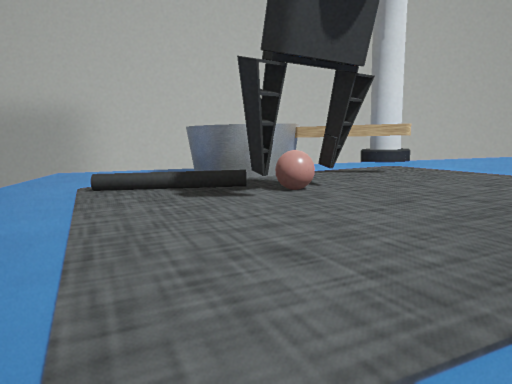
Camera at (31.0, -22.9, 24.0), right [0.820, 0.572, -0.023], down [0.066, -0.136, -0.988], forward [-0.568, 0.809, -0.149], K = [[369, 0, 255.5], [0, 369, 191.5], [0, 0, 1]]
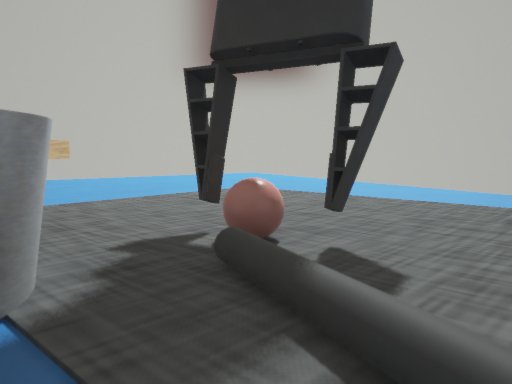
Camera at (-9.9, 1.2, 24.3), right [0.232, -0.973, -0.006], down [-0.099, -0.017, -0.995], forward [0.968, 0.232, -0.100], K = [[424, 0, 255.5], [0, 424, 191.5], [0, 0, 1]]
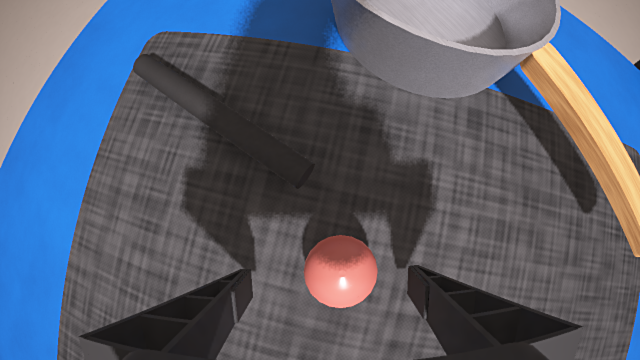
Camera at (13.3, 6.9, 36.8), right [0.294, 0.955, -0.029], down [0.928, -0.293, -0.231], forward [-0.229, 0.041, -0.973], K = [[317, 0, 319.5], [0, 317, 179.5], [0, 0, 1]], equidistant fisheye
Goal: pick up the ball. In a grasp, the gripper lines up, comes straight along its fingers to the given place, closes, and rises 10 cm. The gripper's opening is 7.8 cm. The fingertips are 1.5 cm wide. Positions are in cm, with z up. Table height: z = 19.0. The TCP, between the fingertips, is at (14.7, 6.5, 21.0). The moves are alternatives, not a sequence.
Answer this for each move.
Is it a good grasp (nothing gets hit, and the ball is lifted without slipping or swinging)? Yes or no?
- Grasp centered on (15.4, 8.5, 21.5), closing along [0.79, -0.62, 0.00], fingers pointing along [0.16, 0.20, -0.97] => No
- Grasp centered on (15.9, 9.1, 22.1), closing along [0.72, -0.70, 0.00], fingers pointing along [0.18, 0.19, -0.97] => No
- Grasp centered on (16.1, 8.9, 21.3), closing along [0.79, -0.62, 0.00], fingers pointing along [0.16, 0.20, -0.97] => No
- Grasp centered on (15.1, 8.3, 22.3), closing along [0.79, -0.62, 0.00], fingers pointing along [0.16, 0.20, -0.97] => No
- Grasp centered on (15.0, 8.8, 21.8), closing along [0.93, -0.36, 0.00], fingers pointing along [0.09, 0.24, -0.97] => No
